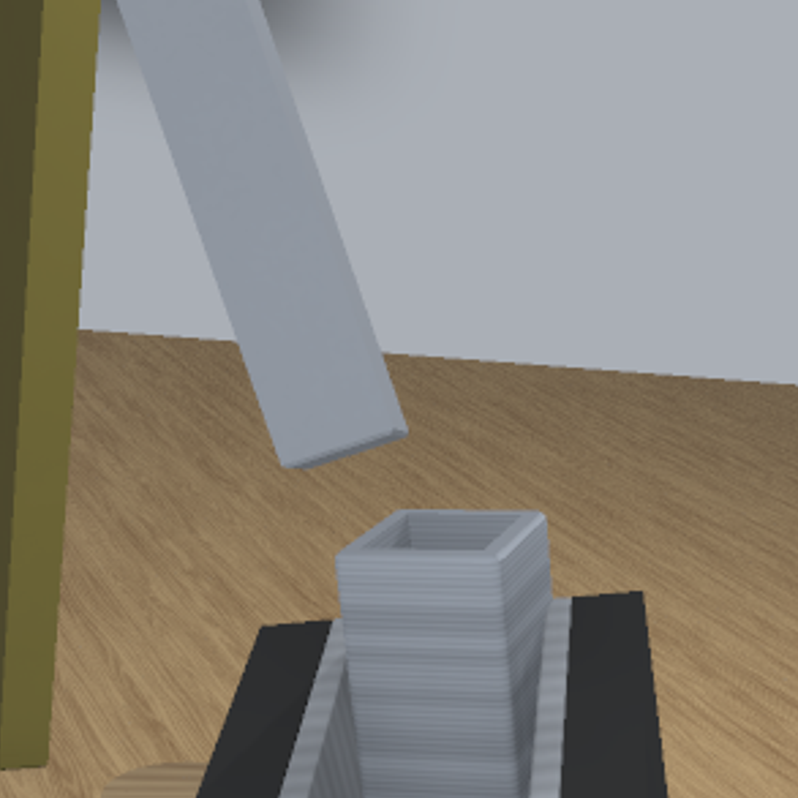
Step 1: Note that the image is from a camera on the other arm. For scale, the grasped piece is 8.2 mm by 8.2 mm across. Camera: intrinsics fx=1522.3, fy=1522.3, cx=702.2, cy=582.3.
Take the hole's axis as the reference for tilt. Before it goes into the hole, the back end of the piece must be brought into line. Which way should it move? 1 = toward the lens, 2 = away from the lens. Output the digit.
1
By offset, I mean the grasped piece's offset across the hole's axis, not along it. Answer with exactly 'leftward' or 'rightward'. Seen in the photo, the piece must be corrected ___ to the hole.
rightward
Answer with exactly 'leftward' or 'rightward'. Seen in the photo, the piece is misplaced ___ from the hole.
leftward
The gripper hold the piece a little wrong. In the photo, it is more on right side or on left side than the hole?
Left side
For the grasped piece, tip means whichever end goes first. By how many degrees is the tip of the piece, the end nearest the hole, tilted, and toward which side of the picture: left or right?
13° to the right
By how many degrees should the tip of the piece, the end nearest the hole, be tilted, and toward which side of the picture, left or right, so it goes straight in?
13° to the left
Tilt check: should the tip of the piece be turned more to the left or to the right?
left
